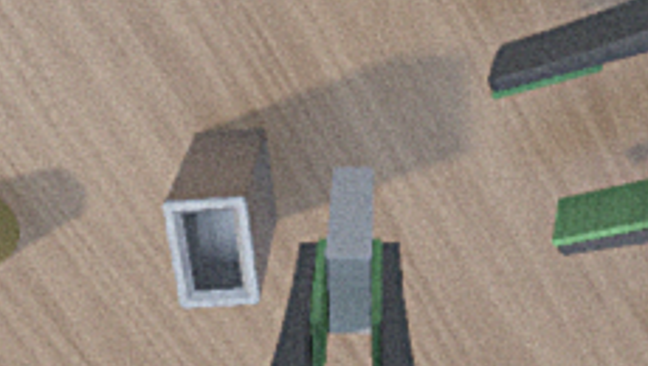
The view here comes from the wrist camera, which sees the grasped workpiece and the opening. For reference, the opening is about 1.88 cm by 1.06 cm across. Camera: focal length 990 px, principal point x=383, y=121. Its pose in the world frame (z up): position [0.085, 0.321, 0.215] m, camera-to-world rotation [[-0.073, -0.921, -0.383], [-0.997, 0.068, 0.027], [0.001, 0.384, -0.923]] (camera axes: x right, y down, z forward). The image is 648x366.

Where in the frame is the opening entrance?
x=212, y=255
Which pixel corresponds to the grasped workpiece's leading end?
x=354, y=201
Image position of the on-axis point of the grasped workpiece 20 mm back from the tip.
x=351, y=259
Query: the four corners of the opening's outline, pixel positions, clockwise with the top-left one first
x=180, y=216, x=231, y=213, x=243, y=292, x=193, y=295
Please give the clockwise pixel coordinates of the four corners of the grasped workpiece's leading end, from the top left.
x=336, y=167, x=371, y=167, x=371, y=234, x=337, y=234
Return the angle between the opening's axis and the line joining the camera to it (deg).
32
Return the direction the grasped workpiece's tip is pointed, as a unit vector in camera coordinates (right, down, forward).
[0.00, -0.44, 0.90]
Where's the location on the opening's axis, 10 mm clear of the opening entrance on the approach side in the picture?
x=204, y=280
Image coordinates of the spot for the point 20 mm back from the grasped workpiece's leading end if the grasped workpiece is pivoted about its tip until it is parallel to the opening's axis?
x=351, y=253
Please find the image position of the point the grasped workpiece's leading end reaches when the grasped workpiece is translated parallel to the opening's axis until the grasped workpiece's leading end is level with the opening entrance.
x=355, y=184
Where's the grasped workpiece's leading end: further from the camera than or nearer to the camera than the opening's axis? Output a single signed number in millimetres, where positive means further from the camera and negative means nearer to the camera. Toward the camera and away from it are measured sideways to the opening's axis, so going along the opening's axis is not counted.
-22.2
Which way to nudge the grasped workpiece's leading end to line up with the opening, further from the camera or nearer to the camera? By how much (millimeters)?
22.2 mm further
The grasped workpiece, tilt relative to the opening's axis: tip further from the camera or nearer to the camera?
nearer
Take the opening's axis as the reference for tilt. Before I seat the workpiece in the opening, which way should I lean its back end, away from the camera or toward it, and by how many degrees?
Toward the camera, by 3 degrees.
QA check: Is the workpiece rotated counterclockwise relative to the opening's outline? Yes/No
No
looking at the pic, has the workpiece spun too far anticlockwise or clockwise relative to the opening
clockwise
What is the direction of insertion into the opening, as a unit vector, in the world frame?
[0.00, 0.00, -1.00]
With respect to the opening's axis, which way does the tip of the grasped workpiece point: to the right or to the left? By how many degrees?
1 degree left
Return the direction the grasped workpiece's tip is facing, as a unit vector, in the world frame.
[0.06, -0.01, -1.00]
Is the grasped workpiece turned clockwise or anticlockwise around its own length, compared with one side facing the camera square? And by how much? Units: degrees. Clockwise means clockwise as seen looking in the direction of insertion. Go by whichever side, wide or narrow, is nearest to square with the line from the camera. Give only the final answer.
3 degrees anticlockwise
